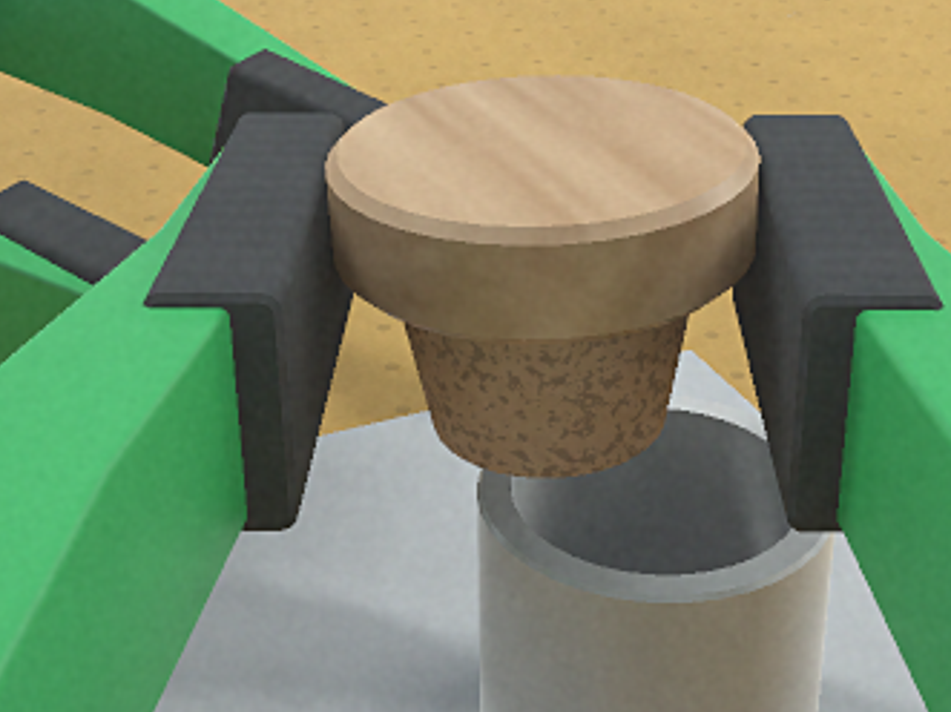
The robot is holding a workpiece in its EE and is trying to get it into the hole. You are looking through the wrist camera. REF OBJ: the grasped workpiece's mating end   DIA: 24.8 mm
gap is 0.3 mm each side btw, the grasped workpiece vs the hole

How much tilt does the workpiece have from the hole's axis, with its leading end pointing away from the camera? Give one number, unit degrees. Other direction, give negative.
0
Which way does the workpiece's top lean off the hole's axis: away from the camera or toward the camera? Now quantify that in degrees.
0°
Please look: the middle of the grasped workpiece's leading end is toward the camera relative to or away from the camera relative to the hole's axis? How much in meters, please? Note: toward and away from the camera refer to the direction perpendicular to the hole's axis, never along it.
away, 0.0014 m
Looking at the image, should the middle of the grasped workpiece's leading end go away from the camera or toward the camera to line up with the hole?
toward
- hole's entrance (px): [655, 483]
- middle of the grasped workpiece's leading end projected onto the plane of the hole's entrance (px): [548, 471]
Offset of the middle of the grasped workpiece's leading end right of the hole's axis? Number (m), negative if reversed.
-0.0094
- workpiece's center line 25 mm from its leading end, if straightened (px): [550, 144]
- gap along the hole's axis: 0.0061 m
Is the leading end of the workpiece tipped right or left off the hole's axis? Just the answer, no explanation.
right
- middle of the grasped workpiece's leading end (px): [549, 412]
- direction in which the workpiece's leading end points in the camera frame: [0.03, 0.92, 0.39]
